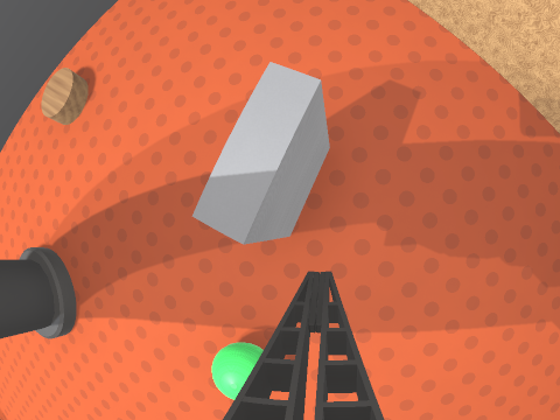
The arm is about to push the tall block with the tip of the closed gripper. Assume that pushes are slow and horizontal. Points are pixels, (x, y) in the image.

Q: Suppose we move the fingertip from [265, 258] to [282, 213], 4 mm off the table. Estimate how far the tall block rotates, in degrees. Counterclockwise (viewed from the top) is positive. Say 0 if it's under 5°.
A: 0
